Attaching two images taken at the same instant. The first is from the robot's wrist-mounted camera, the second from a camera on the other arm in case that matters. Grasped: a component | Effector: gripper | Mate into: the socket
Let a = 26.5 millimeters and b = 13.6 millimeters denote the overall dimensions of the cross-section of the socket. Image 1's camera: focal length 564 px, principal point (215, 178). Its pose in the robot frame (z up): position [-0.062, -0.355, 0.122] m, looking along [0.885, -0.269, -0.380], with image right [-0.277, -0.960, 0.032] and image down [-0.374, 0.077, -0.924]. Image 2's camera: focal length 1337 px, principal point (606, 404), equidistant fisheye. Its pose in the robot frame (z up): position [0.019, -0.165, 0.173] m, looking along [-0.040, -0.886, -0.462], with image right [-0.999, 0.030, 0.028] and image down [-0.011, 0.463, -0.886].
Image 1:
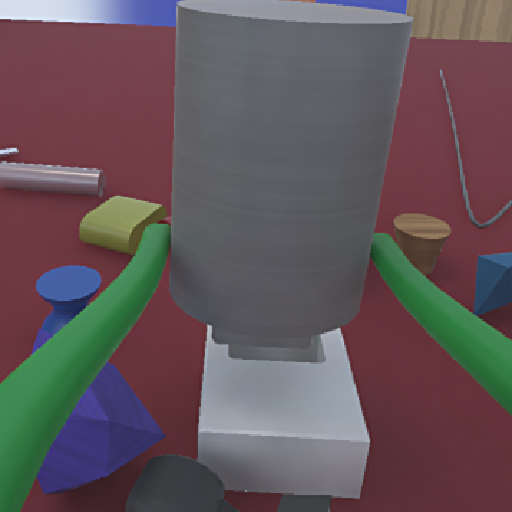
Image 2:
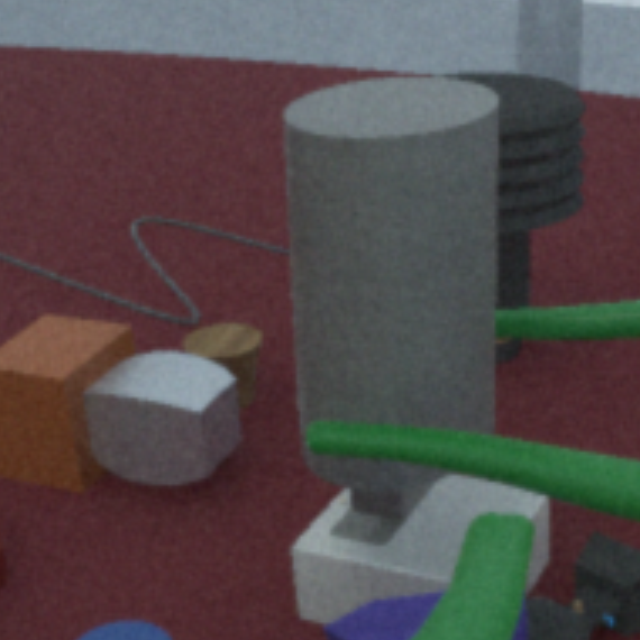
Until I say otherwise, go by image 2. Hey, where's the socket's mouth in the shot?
(381, 509)

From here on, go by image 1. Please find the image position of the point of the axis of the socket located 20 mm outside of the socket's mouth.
(281, 283)

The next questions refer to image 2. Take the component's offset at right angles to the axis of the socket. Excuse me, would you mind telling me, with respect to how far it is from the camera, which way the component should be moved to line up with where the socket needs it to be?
Farther from the camera

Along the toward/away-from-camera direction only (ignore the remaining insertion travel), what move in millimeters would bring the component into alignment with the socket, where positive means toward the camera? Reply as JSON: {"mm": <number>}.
{"mm": -8.1}

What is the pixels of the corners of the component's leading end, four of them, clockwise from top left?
(398, 457), (448, 466), (404, 521), (351, 511)

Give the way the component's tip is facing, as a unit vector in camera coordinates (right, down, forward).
[-0.04, 0.89, 0.44]

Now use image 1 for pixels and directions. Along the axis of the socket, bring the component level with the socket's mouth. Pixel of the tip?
(257, 361)

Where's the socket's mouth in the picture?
(275, 344)

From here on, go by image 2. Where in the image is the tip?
(401, 488)

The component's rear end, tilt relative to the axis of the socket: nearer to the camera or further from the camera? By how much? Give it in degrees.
further, 1.0°

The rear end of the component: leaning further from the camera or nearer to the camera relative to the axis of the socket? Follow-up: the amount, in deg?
further, 1.0°

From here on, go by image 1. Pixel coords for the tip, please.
(260, 331)

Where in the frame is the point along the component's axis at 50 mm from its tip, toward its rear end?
(278, 152)

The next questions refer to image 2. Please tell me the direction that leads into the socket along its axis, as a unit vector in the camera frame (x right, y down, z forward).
[-0.03, 0.89, 0.46]

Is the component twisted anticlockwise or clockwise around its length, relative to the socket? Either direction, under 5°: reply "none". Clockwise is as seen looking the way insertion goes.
none

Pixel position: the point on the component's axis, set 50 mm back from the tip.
(395, 262)

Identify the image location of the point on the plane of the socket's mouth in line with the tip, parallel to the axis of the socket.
(403, 528)

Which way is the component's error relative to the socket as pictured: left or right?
Right

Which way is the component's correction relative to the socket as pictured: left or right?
Left

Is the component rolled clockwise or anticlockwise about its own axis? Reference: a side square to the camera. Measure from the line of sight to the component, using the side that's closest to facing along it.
clockwise

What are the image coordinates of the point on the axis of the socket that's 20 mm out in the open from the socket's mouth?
(376, 428)
